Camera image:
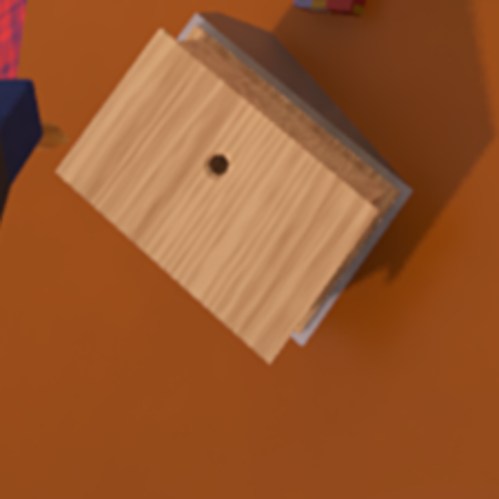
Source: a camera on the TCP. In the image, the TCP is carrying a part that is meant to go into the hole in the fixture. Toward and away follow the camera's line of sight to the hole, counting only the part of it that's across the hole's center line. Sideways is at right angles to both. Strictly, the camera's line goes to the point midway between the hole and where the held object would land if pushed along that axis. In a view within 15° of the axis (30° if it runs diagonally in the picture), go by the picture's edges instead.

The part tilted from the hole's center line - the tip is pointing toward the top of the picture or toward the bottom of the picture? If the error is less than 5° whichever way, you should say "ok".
down
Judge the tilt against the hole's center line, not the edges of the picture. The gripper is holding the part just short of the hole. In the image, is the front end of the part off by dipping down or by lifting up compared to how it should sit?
down
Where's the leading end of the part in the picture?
(67, 140)
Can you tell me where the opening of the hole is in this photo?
(217, 165)
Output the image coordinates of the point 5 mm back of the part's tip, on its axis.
(55, 137)
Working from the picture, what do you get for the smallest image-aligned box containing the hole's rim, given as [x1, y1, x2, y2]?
[207, 154, 228, 176]
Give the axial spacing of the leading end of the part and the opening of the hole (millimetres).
68.5 mm
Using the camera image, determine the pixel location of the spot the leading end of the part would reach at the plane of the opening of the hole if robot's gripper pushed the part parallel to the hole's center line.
(201, 103)
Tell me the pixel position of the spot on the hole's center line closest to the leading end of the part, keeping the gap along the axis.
(86, 221)
